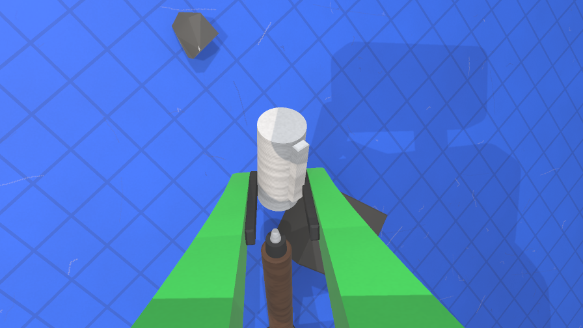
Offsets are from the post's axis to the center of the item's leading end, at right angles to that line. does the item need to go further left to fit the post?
yes

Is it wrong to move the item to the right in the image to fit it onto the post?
Yes

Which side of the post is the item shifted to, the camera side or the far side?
The camera side, 3 mm.

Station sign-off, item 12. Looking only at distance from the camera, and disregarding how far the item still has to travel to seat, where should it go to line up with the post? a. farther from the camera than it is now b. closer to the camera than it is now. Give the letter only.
a

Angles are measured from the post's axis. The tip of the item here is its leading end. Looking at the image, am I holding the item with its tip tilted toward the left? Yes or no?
Yes

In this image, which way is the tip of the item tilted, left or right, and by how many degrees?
Left, 3 degrees

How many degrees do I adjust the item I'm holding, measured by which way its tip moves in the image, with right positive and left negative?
3°

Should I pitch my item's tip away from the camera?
No.
